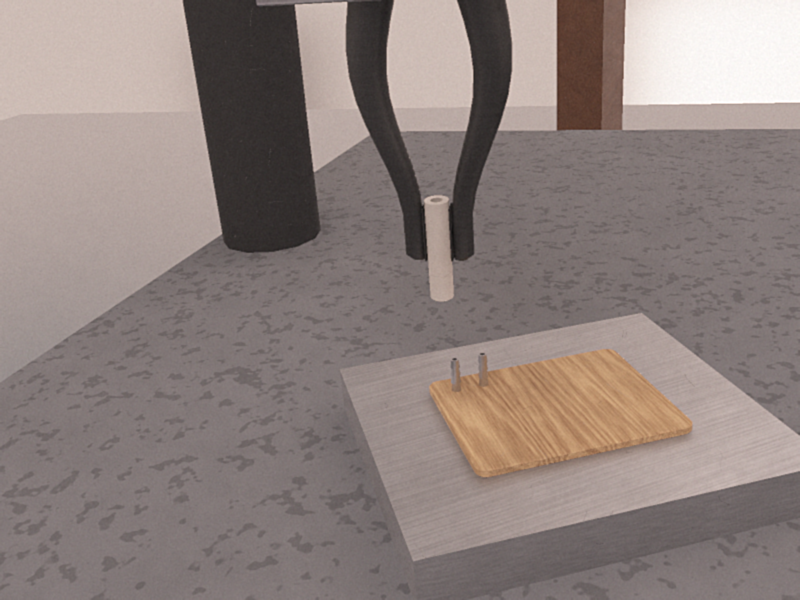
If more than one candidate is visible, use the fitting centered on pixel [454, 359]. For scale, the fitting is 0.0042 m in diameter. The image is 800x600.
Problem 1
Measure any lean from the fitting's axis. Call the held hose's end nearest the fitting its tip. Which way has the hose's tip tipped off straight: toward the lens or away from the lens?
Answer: Away from the lens, by 5°.
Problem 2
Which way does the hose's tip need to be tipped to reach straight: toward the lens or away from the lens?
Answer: Toward the lens, by 5°.
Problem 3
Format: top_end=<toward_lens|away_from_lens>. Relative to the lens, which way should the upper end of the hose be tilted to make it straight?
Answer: top_end=away_from_lens
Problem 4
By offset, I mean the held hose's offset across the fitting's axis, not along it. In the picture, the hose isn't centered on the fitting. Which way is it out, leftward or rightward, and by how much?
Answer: Leftward, 3.3 mm
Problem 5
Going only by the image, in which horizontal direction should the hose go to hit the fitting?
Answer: Rightward
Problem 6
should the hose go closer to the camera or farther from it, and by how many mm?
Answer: farther from the camera, 6.2 mm
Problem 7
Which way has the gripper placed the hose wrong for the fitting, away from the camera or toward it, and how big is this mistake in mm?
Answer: Toward the camera, 6.2 mm.
